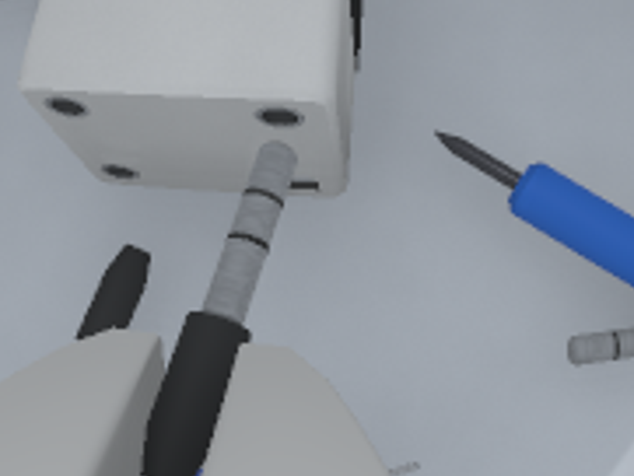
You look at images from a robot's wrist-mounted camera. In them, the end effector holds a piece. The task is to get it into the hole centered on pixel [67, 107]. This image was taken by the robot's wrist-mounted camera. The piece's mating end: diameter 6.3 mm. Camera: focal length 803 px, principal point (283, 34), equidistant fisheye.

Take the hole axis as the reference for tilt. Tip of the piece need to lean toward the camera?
Yes
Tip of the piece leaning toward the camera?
No
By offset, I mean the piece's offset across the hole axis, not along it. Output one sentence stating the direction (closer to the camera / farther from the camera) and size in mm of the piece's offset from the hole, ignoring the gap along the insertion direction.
The piece is 24.4 mm closer to the camera.
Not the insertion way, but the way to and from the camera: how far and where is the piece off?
24.4 mm too close to the camera
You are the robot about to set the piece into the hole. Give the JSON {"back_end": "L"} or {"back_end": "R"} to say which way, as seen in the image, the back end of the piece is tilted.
{"back_end": "L"}
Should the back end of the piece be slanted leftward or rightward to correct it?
It should be slanted rightward.
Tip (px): (280, 149)
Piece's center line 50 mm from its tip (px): (172, 457)
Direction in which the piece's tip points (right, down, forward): [0.28, -0.76, 0.58]
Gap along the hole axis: 10.6 mm
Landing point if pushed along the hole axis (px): (286, 88)
